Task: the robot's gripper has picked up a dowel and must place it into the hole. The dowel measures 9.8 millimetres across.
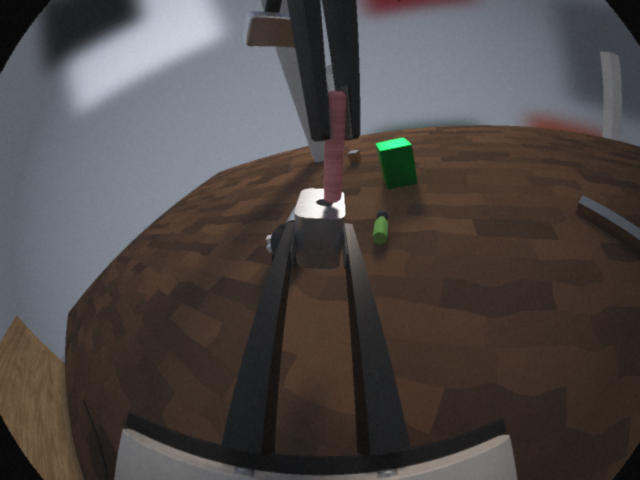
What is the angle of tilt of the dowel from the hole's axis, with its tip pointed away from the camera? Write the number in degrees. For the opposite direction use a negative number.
-1

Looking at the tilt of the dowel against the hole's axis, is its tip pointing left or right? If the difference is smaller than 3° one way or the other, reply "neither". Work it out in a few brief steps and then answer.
Tip at (332, 200)
50 mm back along its center line: (335, 106)
If it were straight, that would be at (338, 106)
The difference has a component of 3.0 px left
At about 2.14 px/mm, that's 3.0 / 2.14 = 1.4 mm
Its tail end leans asin(1.4 / 50) = 2° that way, so its tip points right
So: neither

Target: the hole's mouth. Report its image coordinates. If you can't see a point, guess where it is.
(324, 202)

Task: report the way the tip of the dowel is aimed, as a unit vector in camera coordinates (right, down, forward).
[-0.02, 0.82, 0.57]

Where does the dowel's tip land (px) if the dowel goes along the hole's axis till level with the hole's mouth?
(332, 204)
